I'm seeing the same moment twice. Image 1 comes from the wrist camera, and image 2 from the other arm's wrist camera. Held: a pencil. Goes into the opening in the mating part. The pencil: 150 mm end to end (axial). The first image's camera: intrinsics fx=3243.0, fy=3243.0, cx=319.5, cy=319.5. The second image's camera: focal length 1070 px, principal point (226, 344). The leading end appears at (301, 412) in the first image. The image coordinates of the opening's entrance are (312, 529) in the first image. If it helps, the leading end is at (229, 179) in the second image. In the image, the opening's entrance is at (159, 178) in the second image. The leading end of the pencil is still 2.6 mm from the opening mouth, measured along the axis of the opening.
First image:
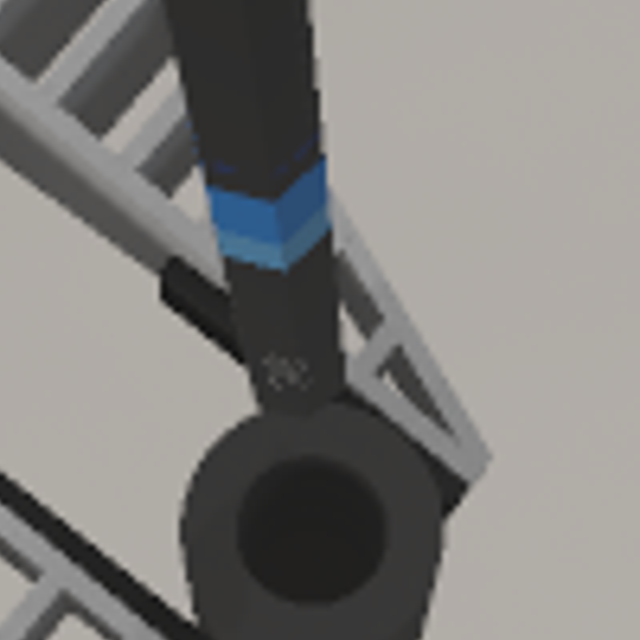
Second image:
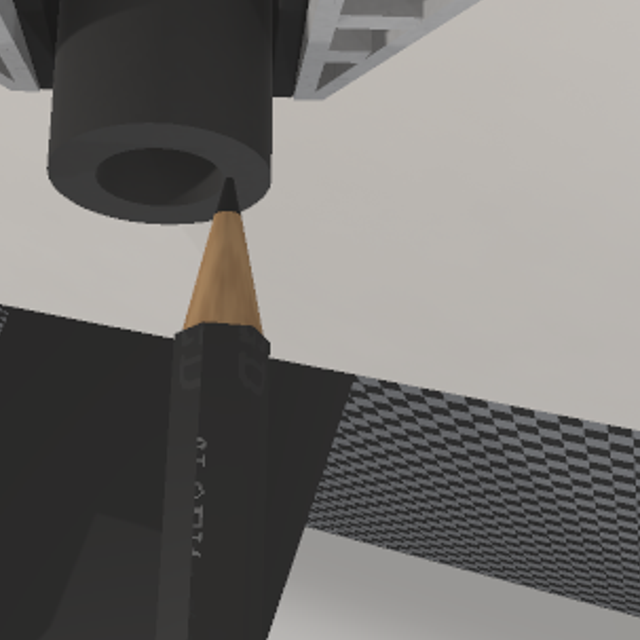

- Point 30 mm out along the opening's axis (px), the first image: (314, 443)
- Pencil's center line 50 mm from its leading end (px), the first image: (270, 220)
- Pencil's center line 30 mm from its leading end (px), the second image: (212, 565)
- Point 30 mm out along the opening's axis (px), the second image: (145, 537)
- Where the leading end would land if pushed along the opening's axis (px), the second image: (230, 149)
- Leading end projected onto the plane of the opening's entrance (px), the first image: (301, 419)
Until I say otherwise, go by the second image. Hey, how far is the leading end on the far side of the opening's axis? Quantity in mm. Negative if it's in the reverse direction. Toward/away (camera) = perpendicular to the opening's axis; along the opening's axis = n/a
-5.7
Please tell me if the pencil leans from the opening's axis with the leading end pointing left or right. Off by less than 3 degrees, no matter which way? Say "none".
none
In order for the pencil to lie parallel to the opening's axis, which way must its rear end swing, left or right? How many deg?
Right, 1.4 degrees
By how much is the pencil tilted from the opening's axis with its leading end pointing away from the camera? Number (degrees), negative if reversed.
1.6
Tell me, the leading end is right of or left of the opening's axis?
Right
